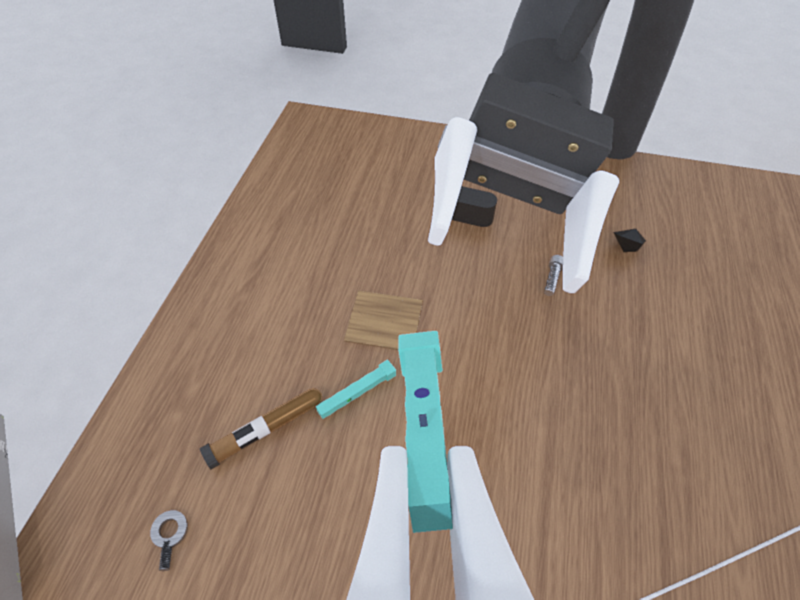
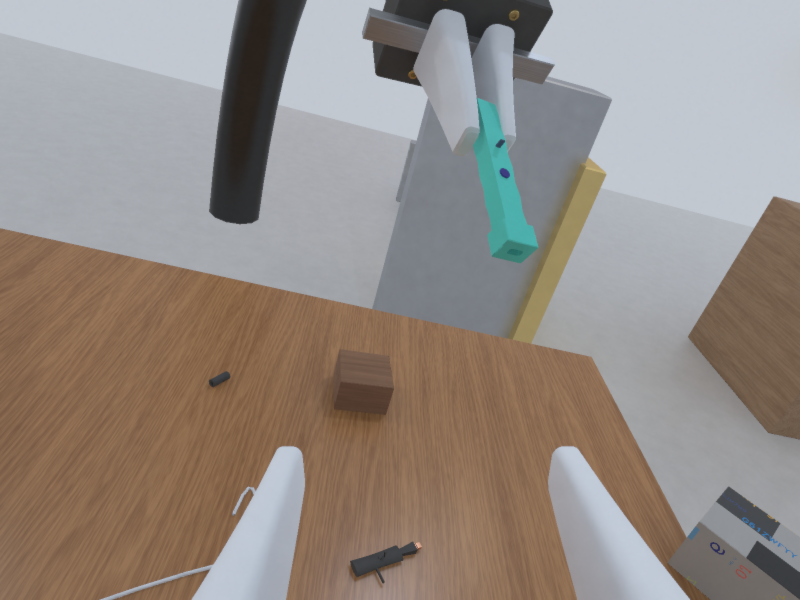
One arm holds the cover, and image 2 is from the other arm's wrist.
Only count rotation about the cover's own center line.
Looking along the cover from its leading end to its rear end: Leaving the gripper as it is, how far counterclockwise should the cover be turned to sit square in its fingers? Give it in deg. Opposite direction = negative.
8

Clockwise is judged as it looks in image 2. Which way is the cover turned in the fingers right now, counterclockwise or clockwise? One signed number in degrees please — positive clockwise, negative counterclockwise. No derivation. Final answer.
8

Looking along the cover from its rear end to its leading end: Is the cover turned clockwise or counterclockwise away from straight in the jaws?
Counterclockwise

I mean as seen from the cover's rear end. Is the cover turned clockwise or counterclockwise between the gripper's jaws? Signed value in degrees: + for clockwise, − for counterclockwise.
-8

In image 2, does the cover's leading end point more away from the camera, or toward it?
Toward
